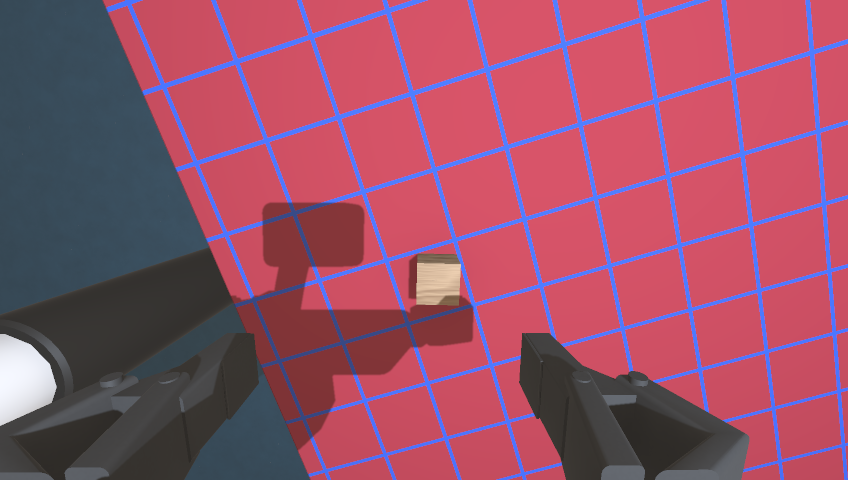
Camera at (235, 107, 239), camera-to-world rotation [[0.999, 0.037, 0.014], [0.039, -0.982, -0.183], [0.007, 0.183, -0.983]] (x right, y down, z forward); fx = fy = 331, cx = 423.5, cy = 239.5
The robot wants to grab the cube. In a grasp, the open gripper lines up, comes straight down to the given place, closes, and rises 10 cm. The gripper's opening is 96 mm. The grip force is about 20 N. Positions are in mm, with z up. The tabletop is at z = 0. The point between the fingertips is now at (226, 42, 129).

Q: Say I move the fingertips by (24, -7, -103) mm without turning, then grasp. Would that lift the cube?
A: Yes
